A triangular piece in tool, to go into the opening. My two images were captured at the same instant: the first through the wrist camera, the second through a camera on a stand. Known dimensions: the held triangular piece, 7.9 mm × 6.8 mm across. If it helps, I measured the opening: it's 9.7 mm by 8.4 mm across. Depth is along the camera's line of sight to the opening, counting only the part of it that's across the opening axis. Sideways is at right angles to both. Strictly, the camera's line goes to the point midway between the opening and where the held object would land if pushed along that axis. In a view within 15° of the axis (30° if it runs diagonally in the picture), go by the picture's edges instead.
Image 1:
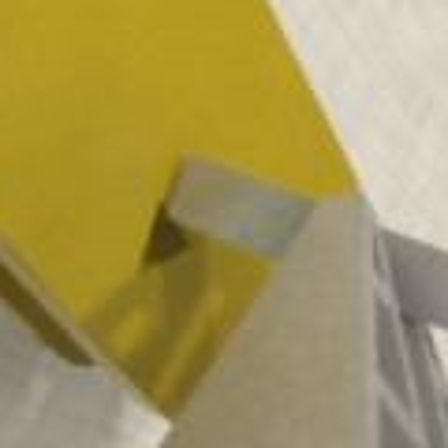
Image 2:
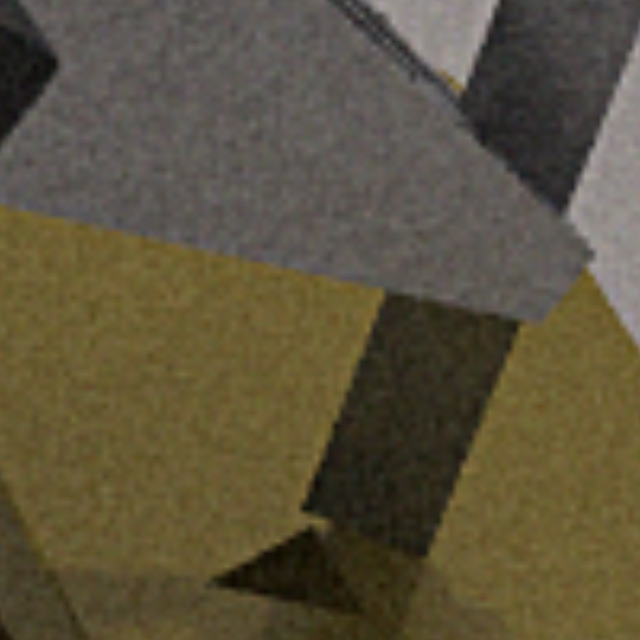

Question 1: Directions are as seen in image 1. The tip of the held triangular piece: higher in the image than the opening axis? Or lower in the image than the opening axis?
Higher
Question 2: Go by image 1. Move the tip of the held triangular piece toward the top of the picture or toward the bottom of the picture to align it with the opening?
Down
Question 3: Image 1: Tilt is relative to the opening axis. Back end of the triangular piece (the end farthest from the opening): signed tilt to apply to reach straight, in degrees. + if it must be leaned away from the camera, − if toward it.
-12°
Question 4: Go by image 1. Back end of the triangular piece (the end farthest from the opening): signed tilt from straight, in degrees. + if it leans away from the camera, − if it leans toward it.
12°
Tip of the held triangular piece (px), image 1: [185, 185]
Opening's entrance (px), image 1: [163, 241]
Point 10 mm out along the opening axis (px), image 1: [224, 269]
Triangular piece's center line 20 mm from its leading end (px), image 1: [334, 245]
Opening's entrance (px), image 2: [295, 575]
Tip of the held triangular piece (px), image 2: [371, 513]
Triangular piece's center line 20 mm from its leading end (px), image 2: [469, 265]
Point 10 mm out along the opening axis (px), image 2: [317, 432]
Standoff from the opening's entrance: 1.0 mm
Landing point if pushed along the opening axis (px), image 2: [368, 527]
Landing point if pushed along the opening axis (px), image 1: [179, 183]
